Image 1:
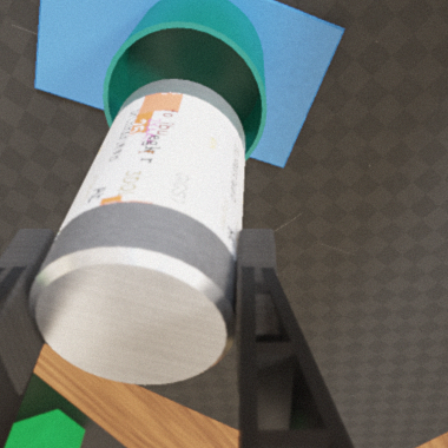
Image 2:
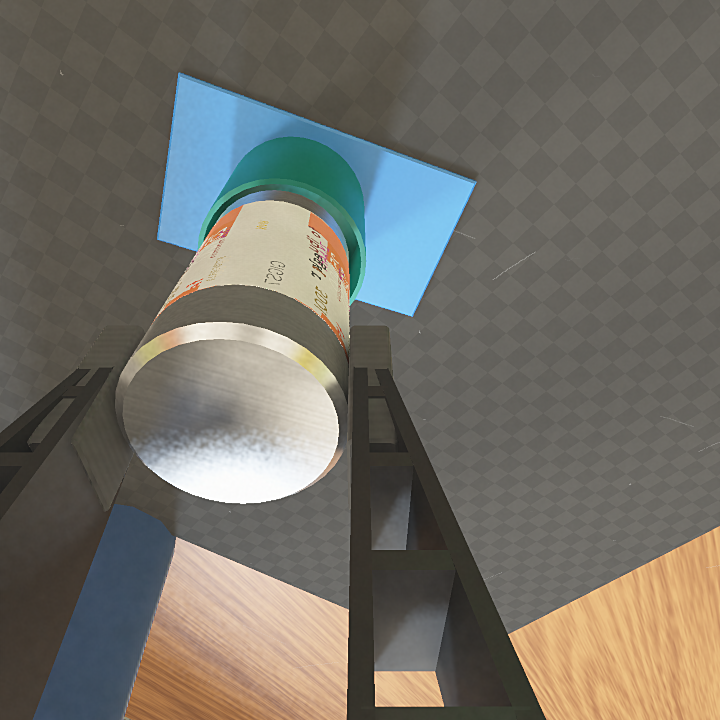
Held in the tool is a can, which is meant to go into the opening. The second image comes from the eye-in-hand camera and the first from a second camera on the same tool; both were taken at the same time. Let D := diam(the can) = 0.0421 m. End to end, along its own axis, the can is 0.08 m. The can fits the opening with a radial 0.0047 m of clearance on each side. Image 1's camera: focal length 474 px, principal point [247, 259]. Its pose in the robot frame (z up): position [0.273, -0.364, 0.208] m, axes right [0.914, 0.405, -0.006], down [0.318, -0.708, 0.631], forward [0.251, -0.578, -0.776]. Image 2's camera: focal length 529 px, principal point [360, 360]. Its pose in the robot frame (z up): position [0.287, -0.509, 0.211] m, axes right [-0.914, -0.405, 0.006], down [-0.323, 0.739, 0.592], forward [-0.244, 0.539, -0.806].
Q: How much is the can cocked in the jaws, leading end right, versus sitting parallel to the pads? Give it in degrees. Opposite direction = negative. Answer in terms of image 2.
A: -1

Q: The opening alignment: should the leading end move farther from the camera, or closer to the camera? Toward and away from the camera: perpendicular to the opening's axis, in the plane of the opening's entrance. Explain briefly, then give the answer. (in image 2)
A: Image 2: leading end at [280, 257], opening at [282, 262]
Image 1: leading end at [181, 140], opening at [185, 110]
Let g be the gap along the axis, d the offset away from image 2's camera, and s the offset to the right in image 2
s ≈ -1.1 mm
In image 2 it looks -1.2 mm out along the axis: 0.45 g + 0.89 d + 0.01 s = -1.2
In image 1 it looks 9.4 mm out along the axis: 0.39 g - 0.92 d + 0.02 s = 9.4
Solving: g = 9.6 mm, d = -6.2 mm
Answer: Farther

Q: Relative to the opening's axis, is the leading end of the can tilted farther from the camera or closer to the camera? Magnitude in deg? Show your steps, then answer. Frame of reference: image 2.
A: If it were straight, the can would be seen about 27° from end-on
It's seen about 23° from end-on
Its back end leans 27 - 23 = 4° closer to the camera, so its leading end points farther from the camera
Answer: Farther, 4°

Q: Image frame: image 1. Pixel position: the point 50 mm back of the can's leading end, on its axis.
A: [156, 237]

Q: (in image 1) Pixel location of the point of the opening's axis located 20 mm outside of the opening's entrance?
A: [178, 136]

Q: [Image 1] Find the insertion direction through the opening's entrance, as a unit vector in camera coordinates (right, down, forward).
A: [0.01, -0.63, 0.78]

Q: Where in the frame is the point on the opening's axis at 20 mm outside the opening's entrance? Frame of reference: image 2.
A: [275, 292]

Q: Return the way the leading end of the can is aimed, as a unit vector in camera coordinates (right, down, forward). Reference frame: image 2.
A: [-0.02, -0.55, 0.84]

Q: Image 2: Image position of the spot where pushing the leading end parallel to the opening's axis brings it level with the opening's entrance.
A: [283, 244]

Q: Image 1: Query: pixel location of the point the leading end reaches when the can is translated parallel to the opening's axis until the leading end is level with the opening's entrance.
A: [184, 128]
